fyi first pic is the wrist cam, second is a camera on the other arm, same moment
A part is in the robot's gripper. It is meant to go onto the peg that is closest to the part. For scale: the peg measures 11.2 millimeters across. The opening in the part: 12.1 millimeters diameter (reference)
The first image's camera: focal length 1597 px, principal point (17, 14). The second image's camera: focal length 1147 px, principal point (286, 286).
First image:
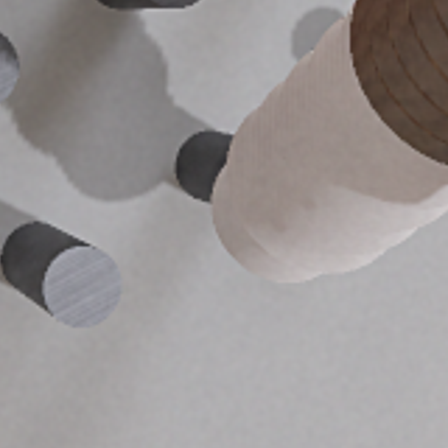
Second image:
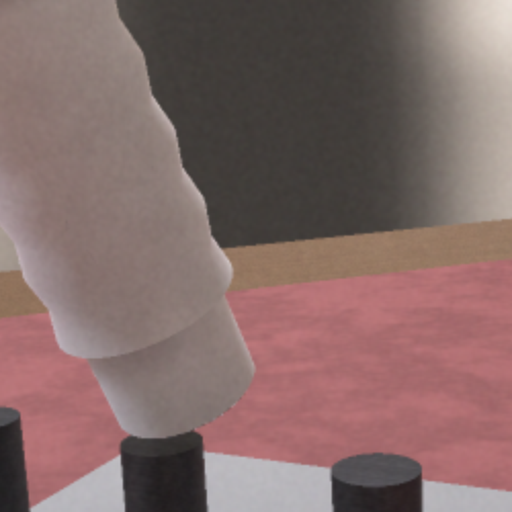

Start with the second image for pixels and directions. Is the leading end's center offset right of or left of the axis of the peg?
Right
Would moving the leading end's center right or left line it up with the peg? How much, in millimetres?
Left, 4 mm
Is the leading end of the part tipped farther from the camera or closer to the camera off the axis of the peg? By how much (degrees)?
Farther, 14°
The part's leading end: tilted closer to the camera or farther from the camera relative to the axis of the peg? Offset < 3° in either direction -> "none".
Farther
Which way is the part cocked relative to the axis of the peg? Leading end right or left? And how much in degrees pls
Right, 18°
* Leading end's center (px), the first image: (279, 212)
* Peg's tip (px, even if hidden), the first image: (274, 183)
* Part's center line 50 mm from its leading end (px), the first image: (431, 84)
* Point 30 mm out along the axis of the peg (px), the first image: (369, 208)
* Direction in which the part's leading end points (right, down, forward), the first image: [-0.18, 0.39, 0.90]
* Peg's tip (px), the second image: (161, 441)
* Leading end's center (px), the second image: (186, 392)
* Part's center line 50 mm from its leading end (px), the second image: (25, 46)
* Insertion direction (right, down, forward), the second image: [0.05, 0.98, 0.21]
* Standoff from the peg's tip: 7 mm
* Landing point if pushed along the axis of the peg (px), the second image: (189, 438)
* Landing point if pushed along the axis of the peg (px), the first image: (261, 207)
